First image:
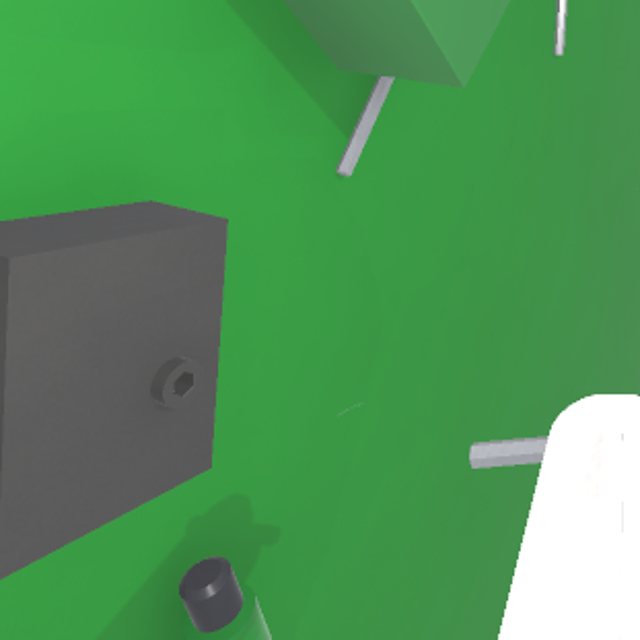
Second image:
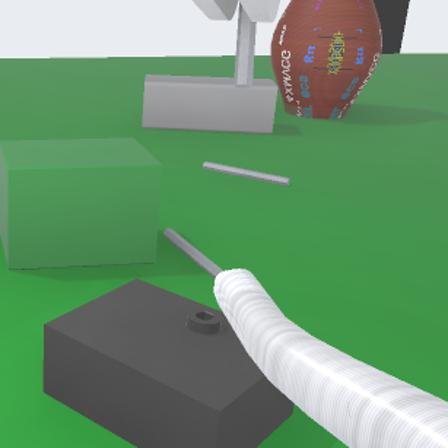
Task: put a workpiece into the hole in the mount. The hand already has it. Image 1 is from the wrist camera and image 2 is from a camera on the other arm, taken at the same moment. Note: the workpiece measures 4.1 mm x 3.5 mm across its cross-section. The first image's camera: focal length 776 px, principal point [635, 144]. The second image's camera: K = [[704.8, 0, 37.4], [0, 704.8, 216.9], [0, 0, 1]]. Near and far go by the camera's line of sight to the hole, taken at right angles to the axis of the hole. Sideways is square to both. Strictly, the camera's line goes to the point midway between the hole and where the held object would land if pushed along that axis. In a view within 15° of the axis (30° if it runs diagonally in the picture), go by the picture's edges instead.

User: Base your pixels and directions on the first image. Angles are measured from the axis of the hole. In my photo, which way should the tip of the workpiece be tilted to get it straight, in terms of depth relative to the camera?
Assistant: Away from the camera
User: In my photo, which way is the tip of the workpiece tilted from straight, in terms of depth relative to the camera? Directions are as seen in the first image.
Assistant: Toward the camera
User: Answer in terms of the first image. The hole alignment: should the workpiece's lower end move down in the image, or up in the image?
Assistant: Down
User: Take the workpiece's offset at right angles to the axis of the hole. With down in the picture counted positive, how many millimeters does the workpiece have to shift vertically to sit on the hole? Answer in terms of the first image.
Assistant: 4 mm
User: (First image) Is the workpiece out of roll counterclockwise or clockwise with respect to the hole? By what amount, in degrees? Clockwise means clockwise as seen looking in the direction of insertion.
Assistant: Counterclockwise, 20 degrees
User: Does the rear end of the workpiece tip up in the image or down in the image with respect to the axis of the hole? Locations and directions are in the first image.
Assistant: Up
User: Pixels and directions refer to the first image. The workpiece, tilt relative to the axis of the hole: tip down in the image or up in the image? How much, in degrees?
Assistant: Down, 21 degrees
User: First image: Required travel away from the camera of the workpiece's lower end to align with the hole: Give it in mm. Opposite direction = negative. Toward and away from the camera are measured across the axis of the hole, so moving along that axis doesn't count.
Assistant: -5
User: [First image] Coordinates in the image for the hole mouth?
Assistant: [184, 384]
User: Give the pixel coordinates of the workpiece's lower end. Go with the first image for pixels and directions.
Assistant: [472, 455]
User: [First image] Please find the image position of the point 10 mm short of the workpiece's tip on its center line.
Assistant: [532, 450]
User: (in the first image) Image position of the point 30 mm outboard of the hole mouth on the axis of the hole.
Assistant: [318, 429]
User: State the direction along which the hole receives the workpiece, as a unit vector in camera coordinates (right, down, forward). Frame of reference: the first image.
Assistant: [-0.93, -0.15, 0.33]
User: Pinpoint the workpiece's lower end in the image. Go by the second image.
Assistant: [242, 86]
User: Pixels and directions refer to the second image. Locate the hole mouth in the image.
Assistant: [204, 315]
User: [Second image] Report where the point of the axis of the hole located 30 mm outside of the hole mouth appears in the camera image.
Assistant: [216, 200]
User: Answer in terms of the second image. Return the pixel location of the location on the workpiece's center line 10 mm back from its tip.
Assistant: [245, 42]
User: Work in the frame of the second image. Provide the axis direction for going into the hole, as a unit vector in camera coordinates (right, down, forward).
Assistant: [-0.01, 0.94, 0.35]
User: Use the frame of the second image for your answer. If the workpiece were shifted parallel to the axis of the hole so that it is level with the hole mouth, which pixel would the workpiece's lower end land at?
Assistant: [218, 307]
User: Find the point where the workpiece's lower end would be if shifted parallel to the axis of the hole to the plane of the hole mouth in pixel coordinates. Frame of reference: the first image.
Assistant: [214, 371]
